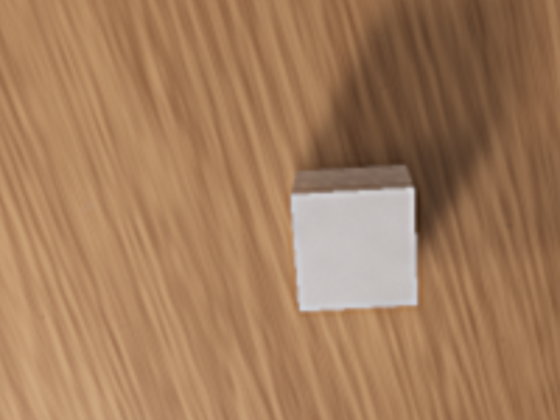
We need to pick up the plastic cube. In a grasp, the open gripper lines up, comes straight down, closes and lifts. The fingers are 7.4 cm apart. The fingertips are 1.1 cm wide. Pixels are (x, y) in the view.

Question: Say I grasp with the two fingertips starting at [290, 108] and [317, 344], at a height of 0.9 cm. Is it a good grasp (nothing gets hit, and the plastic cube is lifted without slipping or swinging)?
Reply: Yes
